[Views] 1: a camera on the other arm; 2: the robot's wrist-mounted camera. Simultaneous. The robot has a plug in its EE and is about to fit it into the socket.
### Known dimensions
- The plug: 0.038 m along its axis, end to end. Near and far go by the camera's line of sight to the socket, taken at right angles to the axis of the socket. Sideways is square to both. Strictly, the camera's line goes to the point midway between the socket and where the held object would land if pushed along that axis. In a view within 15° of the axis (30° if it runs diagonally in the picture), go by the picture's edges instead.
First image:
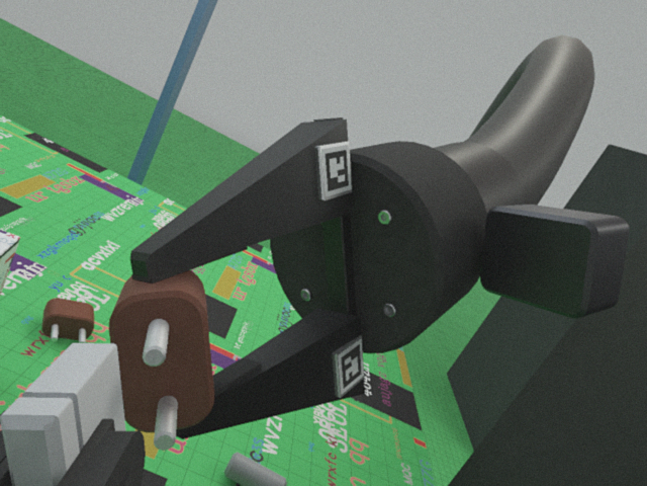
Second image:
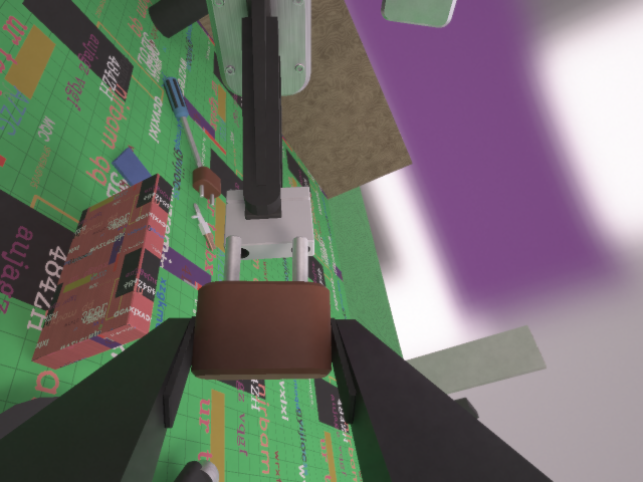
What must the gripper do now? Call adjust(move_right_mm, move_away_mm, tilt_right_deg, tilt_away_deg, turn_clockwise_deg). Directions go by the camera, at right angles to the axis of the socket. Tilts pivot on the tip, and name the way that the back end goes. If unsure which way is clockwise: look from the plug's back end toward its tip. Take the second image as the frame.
adjust(0.8, 10.5, 3, -14, -3)
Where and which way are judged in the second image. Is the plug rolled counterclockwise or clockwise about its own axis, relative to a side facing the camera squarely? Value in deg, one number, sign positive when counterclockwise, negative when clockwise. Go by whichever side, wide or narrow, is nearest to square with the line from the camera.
2.7
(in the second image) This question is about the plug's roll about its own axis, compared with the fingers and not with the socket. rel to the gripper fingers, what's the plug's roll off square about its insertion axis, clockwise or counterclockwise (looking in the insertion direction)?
counterclockwise
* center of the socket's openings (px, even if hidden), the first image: (102, 406)
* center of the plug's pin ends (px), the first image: (159, 400)
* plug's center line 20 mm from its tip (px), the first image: (164, 357)
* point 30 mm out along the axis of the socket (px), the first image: (151, 336)
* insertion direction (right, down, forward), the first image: [0.00, 0.28, -0.96]
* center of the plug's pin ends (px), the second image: (267, 237)
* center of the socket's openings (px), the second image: (270, 251)
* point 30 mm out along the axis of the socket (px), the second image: (272, 342)
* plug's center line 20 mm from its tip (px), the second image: (265, 306)
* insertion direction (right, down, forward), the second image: [-0.09, -0.81, 0.58]
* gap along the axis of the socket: 2 mm
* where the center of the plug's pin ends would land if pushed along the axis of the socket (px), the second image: (267, 231)
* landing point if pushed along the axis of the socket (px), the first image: (155, 407)
